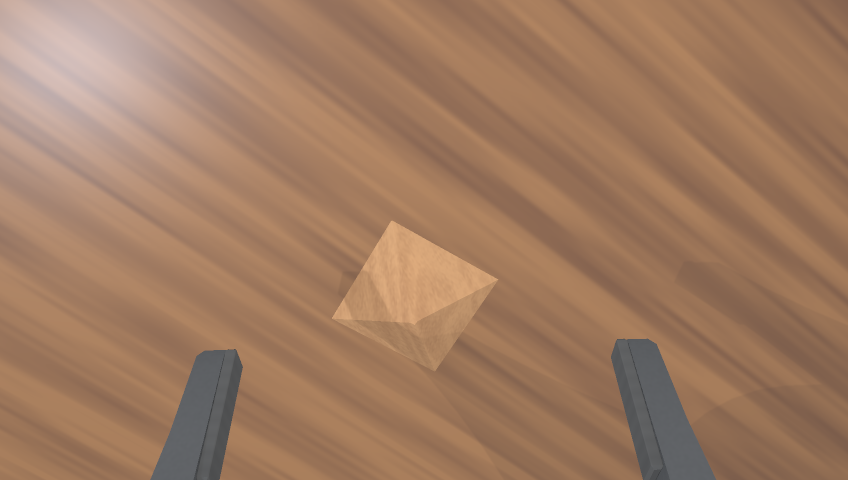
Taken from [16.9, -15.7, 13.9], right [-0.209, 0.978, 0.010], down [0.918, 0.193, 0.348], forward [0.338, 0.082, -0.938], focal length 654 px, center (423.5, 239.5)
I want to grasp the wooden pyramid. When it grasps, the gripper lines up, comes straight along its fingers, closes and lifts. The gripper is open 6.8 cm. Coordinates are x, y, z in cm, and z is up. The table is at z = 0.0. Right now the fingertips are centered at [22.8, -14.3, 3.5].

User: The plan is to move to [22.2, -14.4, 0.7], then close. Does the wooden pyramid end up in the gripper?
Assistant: No

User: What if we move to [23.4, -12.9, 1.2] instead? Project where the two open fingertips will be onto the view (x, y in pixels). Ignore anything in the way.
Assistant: [325, 340] and [634, 332]

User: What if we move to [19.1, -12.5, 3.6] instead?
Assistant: [372, 188] and [788, 177]

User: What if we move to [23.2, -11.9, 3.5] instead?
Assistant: [366, 396] and [729, 387]

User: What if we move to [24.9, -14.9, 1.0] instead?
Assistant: [228, 376] and [526, 368]
